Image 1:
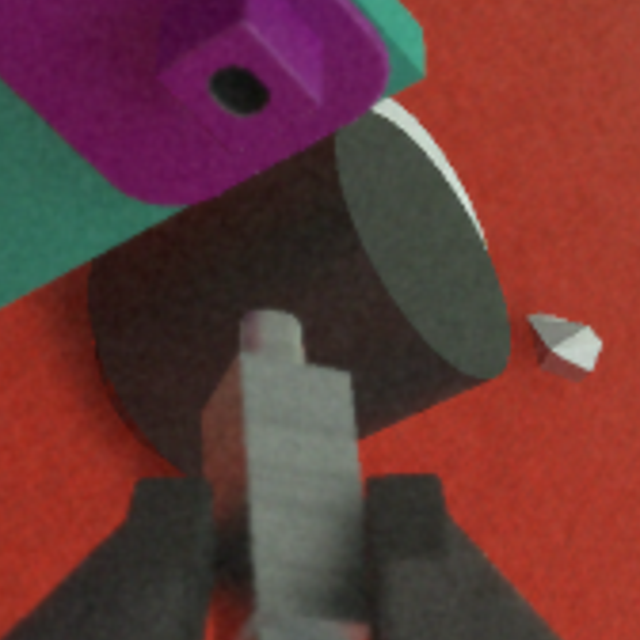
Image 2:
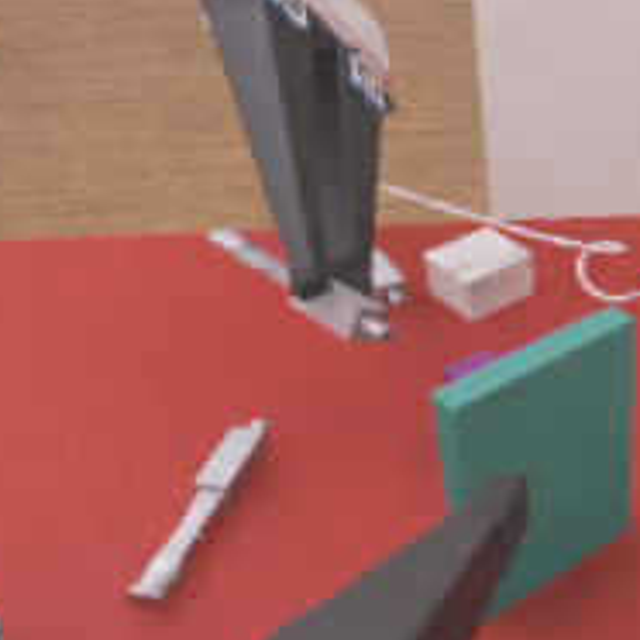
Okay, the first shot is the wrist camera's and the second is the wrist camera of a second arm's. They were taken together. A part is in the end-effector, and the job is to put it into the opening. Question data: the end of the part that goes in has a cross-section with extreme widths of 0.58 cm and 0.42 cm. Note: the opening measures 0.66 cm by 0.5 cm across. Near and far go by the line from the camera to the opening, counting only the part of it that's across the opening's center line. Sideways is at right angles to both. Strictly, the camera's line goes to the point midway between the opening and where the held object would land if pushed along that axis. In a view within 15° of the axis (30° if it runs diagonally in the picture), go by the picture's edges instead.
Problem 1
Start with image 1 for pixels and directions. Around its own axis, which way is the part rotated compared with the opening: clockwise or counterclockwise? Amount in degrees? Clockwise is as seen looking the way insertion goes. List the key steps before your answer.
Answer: Across its leading end, its midline runs from [241, 318] to [297, 330]
Matched to the opening, that would run from [251, 309] to [287, 338]
So it's rolled about 31° counterclockwise
Answer: counterclockwise, 31°
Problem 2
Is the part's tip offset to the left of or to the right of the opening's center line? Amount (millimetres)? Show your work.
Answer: Leading end at [269, 324], opening at [238, 91]
Gap along the axis ≈ 28.6 mm
Pushed straight in, it lands at [276, 128]
Its miss has a component of 39.0 px right
Scale that way ≈ 9.77 px/mm
Offset = 39.0 / 9.77 = 4.0 mm
Answer: right, 4.0 mm
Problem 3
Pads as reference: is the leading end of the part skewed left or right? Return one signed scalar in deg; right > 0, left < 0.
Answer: -4
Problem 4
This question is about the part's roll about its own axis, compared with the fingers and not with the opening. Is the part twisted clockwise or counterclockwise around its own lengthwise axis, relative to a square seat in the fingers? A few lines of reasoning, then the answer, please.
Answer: Across its leading end, its midline runs from [241, 318] to [297, 330]
Square in the fingers, that would run from [239, 326] to [300, 322]
So it's rolled about 24° clockwise
Answer: clockwise
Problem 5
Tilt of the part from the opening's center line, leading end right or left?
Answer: left
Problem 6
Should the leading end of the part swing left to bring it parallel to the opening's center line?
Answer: no
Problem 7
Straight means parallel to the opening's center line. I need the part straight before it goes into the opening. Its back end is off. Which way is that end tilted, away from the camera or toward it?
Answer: Away from the camera.
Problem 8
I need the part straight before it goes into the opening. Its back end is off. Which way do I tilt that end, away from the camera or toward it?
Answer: Toward the camera.
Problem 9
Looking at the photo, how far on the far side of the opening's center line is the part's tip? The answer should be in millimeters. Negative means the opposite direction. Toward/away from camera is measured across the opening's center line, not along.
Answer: 4.8
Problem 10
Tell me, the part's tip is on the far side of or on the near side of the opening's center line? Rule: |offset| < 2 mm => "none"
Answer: far side
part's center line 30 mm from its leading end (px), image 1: [291, 601]
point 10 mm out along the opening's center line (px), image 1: [235, 154]
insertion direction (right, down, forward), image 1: [0.02, -0.70, 0.71]
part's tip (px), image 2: [387, 336]
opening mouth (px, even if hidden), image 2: [466, 376]
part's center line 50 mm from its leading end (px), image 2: [276, 270]
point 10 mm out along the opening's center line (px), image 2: [445, 358]
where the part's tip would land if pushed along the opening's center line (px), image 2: [446, 385]
